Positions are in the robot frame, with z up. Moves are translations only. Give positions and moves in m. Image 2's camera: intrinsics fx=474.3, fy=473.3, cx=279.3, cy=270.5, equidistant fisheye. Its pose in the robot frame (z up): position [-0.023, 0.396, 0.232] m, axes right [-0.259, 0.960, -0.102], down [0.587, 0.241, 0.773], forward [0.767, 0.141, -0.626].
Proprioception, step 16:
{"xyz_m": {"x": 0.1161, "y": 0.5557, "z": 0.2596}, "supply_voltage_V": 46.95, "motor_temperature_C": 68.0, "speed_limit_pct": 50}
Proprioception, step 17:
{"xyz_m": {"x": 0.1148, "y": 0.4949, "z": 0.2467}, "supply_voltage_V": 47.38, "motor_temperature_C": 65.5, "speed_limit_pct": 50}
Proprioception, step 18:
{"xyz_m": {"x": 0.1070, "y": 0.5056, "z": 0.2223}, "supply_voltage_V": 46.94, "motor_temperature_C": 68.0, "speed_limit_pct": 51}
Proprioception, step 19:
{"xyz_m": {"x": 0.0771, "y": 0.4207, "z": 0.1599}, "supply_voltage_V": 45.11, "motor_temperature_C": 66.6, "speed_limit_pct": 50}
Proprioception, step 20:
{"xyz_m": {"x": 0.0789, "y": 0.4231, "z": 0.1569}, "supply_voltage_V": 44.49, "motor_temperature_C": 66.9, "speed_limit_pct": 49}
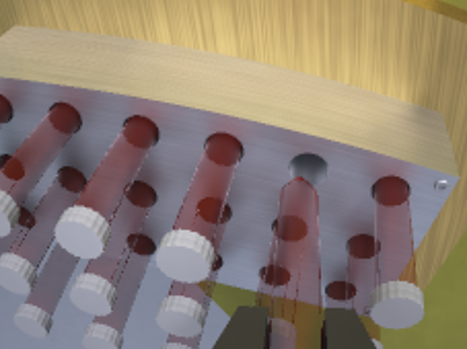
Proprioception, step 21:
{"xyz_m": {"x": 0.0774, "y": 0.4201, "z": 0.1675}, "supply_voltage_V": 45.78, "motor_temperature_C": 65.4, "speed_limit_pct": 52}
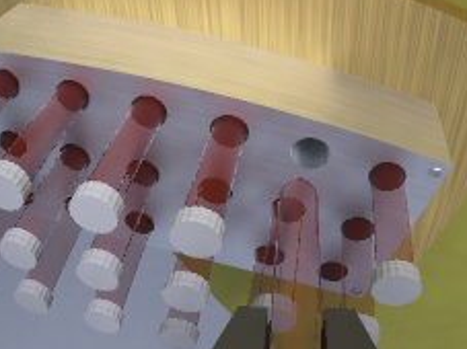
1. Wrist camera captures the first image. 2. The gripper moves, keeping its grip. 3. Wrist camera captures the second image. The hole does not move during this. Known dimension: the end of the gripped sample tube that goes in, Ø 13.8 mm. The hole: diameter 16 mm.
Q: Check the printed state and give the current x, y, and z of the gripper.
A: {"x": 0.0774, "y": 0.4201, "z": 0.1675}
